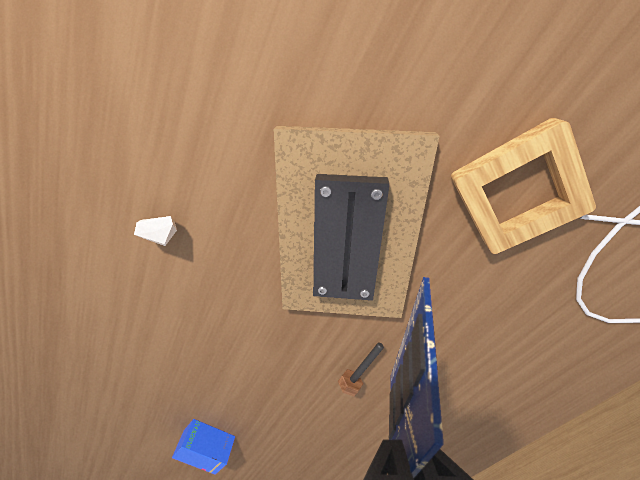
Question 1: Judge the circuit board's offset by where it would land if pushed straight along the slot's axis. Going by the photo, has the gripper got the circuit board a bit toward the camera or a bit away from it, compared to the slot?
A bit toward the camera, 4.1 mm.

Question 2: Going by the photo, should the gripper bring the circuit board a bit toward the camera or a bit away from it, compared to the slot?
A bit away from the camera, 4.1 mm.

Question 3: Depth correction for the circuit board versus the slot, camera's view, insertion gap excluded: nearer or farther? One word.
farther

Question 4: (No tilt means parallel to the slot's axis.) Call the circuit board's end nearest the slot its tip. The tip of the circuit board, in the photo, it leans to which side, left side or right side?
right

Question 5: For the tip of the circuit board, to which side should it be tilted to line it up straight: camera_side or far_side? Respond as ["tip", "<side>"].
["tip", "far_side"]

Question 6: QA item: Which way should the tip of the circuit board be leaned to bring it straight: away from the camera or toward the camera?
The tip should be leaned 11.3° away from the camera.

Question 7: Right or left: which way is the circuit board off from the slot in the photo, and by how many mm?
Right, 20.8 mm
